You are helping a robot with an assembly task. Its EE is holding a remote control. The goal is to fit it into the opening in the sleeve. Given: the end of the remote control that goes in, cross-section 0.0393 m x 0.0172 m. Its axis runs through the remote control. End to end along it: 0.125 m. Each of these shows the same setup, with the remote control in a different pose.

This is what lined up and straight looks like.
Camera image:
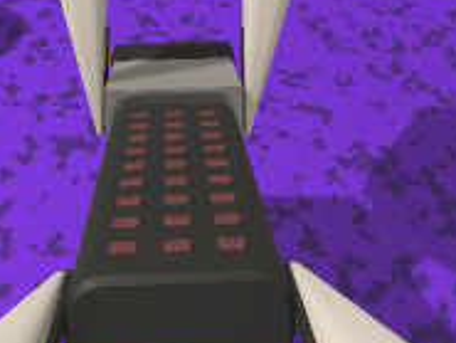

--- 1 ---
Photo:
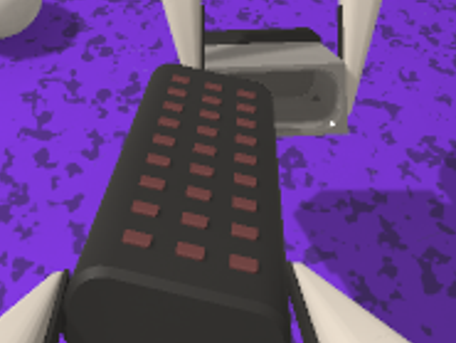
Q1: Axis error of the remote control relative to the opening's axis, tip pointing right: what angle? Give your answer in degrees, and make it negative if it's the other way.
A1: 5
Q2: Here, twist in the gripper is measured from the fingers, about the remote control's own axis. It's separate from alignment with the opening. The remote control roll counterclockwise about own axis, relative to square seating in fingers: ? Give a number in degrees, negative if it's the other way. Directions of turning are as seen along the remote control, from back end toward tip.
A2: -13
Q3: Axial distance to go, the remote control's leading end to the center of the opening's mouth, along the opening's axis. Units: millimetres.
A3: Hard to tell from nearly end-on: roughly 0 to 7 mm. A look from the side would settle it.

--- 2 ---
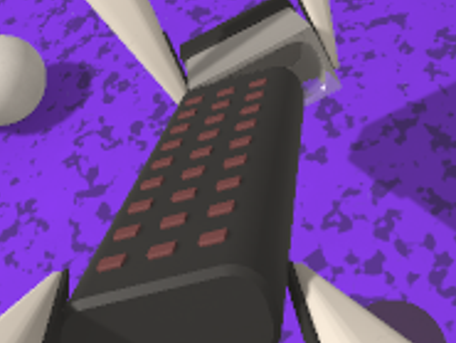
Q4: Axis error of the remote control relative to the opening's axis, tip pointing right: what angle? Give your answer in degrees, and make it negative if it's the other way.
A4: 11
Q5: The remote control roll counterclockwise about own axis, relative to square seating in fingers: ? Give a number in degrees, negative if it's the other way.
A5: 17
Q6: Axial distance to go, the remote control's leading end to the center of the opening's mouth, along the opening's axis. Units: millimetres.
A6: Hard to tell from nearly end-on: roughly 0 to 13 mm. A look from the side would settle it.

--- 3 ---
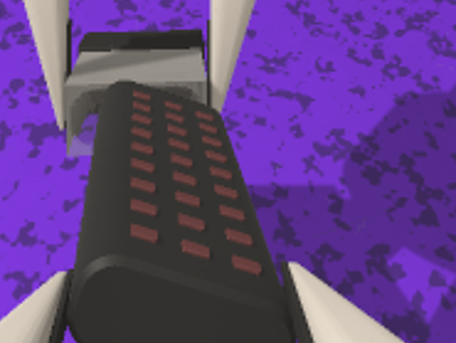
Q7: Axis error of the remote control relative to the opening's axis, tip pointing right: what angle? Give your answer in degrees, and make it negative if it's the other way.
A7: -2
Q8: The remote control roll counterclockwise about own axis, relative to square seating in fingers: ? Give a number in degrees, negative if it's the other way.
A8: -20
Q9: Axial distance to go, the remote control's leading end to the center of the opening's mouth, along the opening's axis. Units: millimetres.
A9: Hard to tell at this size: roughly 0 to 5 mm. A closer look would settle it.

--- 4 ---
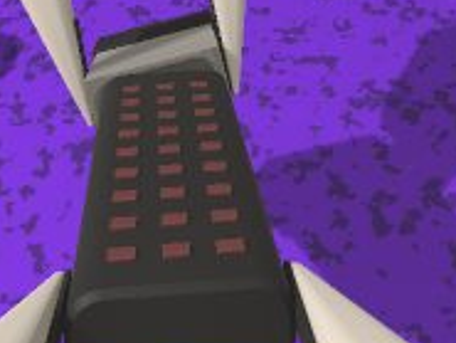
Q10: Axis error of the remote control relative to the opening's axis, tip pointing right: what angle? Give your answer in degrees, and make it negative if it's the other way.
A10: -1
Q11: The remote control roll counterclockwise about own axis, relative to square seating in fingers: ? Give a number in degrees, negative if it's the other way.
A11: 2
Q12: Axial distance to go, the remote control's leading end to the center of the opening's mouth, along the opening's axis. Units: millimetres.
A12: Hard to tell from nearly end-on: roughly 0 to 10 mm. A look from the side would settle it.

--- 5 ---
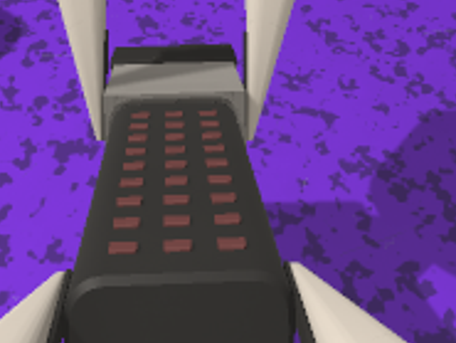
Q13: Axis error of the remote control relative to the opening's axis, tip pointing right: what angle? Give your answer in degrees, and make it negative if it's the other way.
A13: 0
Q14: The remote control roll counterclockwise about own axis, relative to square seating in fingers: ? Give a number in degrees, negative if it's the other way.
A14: 0
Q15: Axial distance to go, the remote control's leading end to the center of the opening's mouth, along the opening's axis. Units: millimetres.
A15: Hard to tell from nearly end-on: roughly 0 to 6 mm. A look from the side would settle it.

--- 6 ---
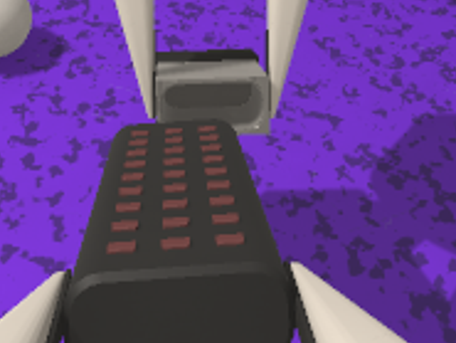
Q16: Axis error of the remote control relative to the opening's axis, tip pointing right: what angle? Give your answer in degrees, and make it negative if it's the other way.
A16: 0
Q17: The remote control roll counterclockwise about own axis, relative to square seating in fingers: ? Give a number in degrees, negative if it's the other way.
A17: 2
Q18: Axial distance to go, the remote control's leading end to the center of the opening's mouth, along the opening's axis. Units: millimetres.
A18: Hard to tell from nearly end-on: roughly 38 to 74 mm. A look from the side would settle it.
